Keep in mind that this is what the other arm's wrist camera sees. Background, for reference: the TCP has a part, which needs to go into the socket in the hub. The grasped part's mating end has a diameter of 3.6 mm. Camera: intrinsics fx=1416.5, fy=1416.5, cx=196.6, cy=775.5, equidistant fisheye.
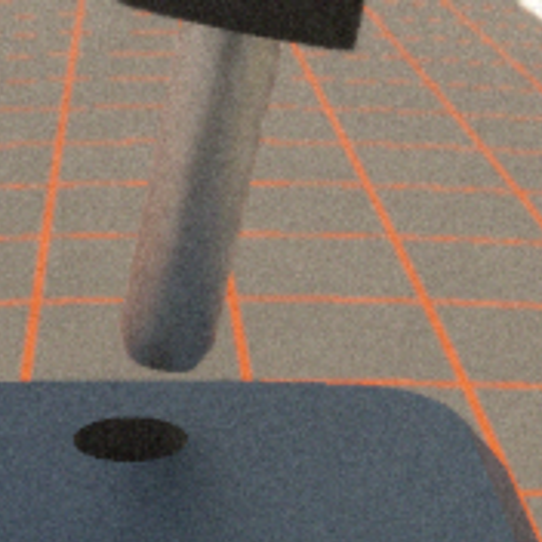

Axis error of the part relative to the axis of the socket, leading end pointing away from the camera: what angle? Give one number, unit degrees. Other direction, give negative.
-2
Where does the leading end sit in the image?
x=161, y=359
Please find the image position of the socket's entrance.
x=130, y=438
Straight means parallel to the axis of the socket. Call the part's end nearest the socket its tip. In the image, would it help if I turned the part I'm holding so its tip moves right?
Yes
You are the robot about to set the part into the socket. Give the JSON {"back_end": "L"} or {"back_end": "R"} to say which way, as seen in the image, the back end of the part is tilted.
{"back_end": "R"}
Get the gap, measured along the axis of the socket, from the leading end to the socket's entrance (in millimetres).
1.8 mm
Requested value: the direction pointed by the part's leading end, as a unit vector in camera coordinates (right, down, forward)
[-0.20, 0.80, 0.56]
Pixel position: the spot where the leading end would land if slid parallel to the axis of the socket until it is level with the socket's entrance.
x=161, y=404
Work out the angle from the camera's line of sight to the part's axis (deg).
72°
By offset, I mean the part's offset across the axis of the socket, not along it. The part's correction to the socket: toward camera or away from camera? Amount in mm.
Toward camera, 3.2 mm.
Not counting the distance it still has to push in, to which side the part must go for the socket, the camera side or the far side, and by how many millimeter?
To the camera side, 3.2 mm.
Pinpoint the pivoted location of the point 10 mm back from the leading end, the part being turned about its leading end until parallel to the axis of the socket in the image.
x=162, y=93
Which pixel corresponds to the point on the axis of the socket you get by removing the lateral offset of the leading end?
x=130, y=391
